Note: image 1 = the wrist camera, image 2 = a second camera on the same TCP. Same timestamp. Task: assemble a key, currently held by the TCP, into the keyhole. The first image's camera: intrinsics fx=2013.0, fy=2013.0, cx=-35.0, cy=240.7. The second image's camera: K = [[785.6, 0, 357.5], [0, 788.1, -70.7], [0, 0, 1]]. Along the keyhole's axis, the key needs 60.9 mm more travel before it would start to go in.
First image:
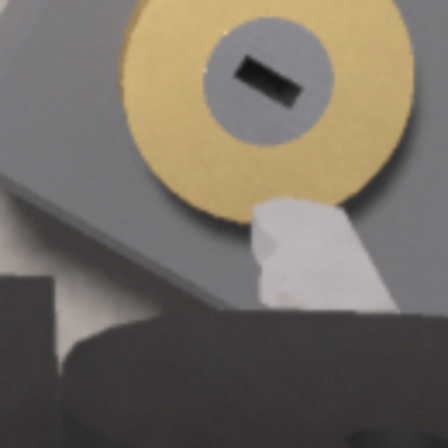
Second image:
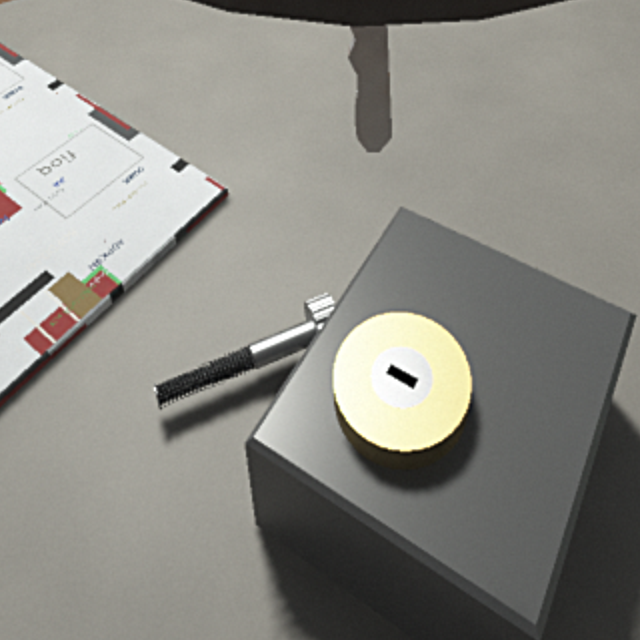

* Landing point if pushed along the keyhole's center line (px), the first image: (199, 69)
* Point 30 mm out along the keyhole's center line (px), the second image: (407, 278)
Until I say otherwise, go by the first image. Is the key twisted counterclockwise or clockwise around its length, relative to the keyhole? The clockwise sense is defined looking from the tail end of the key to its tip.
Counterclockwise
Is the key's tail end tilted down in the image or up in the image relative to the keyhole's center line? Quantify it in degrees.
2° up
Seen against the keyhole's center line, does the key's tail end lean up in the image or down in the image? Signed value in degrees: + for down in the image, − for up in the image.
-2
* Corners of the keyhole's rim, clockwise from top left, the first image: (246, 54), (303, 88), (290, 110), (232, 76)
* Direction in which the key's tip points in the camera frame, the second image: [0.05, 0.87, 0.48]
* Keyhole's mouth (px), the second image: (402, 376)
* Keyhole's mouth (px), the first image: (268, 82)
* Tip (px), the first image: (288, 216)
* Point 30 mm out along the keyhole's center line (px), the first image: (316, 142)
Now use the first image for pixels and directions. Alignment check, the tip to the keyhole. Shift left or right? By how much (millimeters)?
6.3 mm right
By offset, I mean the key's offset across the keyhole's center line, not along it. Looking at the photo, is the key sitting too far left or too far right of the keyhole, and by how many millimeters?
Too far left, 6.3 mm
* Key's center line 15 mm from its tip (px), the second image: (369, 72)
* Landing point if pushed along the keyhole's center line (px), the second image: (369, 370)
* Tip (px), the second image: (373, 147)
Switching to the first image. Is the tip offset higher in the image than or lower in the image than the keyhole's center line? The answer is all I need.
Higher
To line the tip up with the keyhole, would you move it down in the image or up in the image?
Down
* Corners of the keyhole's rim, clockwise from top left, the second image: (390, 363), (419, 379), (413, 389), (385, 373)
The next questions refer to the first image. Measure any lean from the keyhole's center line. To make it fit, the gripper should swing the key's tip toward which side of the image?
Left
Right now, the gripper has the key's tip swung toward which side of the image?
Right
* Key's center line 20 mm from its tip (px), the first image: (317, 289)
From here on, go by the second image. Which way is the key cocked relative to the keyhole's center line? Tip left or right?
Right
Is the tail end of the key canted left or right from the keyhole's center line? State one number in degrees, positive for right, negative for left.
-3
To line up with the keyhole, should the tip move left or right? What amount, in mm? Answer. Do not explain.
6.4 mm right
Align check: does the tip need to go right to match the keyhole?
Yes
